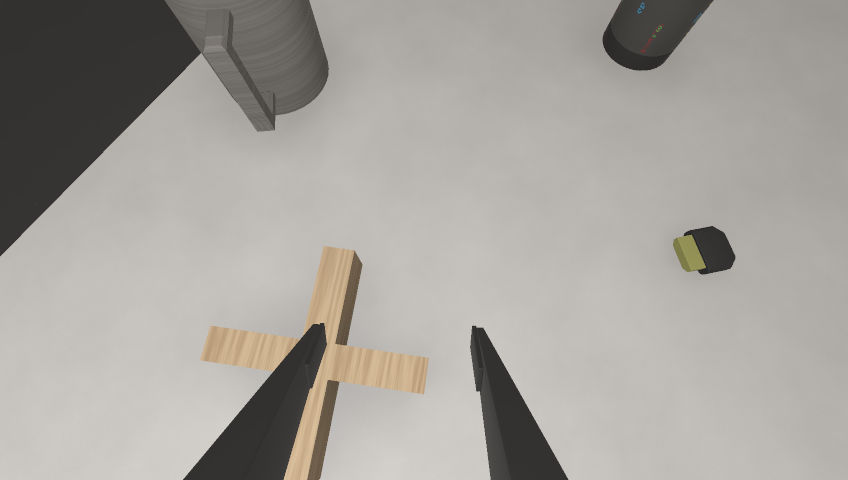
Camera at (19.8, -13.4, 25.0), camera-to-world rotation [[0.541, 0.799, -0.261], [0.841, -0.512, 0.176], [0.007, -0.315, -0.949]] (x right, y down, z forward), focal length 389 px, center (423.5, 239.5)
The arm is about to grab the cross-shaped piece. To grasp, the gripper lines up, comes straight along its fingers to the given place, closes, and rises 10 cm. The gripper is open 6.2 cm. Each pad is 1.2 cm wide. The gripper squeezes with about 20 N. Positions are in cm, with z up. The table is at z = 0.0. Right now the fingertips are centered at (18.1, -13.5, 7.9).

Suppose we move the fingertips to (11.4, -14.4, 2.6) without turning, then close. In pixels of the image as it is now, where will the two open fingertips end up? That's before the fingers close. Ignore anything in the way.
(279, 253) and (382, 255)

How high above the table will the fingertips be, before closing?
2.6 cm

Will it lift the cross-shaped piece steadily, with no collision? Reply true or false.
true
